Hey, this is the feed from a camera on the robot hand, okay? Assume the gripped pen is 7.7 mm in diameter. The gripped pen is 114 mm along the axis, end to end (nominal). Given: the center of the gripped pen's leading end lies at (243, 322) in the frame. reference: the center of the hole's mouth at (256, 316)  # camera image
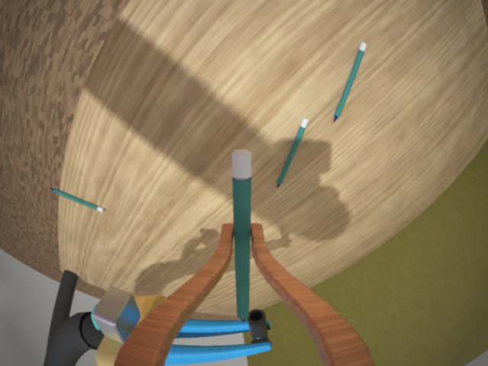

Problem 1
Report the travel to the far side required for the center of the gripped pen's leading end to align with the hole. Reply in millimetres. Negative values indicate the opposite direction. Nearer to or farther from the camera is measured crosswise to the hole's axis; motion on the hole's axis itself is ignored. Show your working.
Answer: Leading end at (243, 322), hole at (256, 316)
Gap along the axis ≈ 2.4 mm
Pushed straight in, it lands at (243, 324)
Its miss has a component of 5.5 px to the near side
Scale that way ≈ 1.11 px/mm
Offset = 5.5 / 1.11 = 5.0 mm
So: 5.0
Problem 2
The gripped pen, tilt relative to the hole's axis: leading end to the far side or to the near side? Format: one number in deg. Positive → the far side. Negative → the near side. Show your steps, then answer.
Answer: If it were straight, the gripped pen would be seen about 33° from end-on
It's seen about 32° from end-on
Its rear end leans 33 - 32 = 1° to the near side, so its leading end points to the far side
So: 1
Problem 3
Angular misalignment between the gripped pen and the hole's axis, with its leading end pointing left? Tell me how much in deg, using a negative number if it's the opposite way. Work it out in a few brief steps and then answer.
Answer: Leading end at (243, 322)
50 mm back along its center line: (242, 273)
If it were straight, that would be at (230, 273)
The difference has a component of 12.0 px right
At about 1.89 px/mm, that's 12.0 / 1.89 = 6.3 mm
Its rear end leans asin(6.3 / 50) = 7° that way, so its leading end points left
So: 7
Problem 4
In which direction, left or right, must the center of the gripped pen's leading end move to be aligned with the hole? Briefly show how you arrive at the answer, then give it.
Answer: Leading end at (243, 322), hole at (256, 316)
Gap along the axis ≈ 2.4 mm
Pushed straight in, it lands at (243, 324)
Its miss has a component of 14.0 px left
Scale that way ≈ 1.43 px/mm
Offset = 14.0 / 1.43 = 9.8 mm
So: Right
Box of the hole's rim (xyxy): [249, 311, 262, 321]
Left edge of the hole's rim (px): (249, 317)
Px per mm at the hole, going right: 1.4
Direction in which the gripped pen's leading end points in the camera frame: [0.00, 0.95, 0.32]
